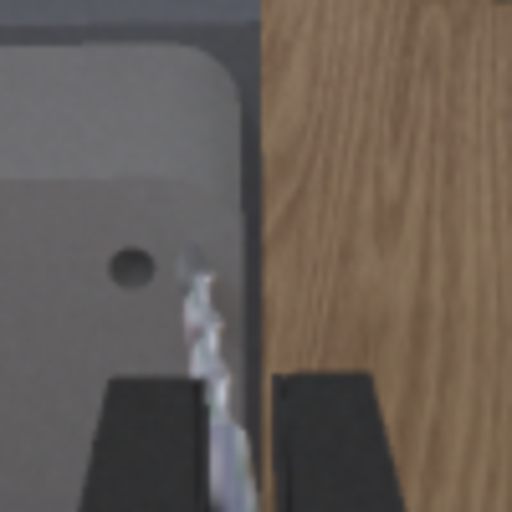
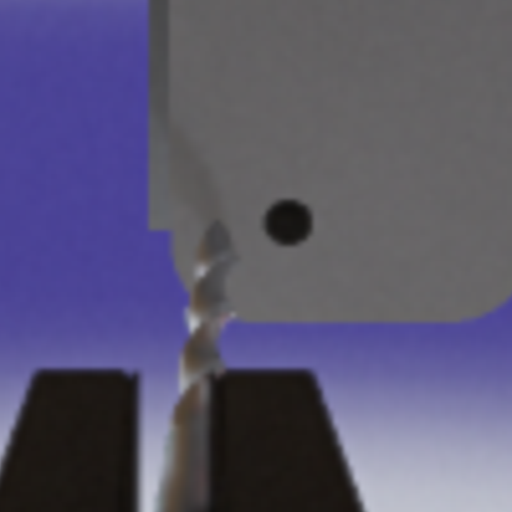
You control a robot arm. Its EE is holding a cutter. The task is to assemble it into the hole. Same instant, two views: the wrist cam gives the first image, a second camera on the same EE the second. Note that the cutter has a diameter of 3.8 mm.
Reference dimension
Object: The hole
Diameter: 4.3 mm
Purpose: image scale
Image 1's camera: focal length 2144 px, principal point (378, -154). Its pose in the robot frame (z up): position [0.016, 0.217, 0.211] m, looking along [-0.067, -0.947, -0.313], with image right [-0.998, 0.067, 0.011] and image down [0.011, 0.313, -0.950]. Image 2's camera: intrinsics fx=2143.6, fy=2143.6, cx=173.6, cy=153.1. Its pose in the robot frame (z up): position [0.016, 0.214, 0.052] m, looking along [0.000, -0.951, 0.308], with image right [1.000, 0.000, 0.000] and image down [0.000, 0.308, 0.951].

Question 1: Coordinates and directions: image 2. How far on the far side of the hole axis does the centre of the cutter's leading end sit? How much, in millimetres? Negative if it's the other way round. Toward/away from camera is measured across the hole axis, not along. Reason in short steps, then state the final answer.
Image 2: leading end at (221, 239), hole at (288, 222)
Image 1: leading end at (194, 259), hole at (131, 268)
Let g be the gap along the axis, d the offset away from image 2's camera, and s the offset to the right in image 2
s ≈ -5.8 mm
In image 2 it looks 0.6 mm out along the axis: 0.34 g + 0.94 d + 0.04 s = 0.6
In image 1 it looks -1.2 mm out along the axis: 0.49 g - 0.85 d + 0.18 s = -1.2
Solving: g = 0.7 mm, d = 0.6 mm
=> 0.6
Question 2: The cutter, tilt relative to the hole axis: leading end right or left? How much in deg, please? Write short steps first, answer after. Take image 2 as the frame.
Leading end at (221, 239)
30 mm back along its center line: (196, 416)
If it were straight, that would be at (230, 385)
The difference has a component of 36.9 px left
At about 13.94 px/mm, that's 36.9 / 13.94 = 2.6 mm
Its back end leans asin(2.6 / 30) = 5° that way, so its leading end points right
=> Right, 5°
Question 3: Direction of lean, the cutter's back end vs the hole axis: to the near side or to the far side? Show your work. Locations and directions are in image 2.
If it were straight, the cutter would be seen about 20° from end-on
It's seen about 25° from end-on
Its back end leans 25 - 20 = 5° to the far side, so its leading end points to the near side
=> Far side
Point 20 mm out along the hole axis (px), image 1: (121, 390)
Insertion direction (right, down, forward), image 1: [-0.07, -0.31, 0.95]
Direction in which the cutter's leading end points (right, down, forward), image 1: [-0.15, -0.23, 0.96]
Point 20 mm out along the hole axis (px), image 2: (301, 311)
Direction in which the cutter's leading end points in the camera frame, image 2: [0.08, -0.39, 0.92]
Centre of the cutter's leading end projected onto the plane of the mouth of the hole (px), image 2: (221, 236)
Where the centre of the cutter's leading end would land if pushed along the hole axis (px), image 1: (194, 254)
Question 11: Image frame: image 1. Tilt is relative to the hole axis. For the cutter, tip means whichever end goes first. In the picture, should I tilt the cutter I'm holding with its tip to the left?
No
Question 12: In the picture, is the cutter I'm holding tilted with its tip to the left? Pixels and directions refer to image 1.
Yes
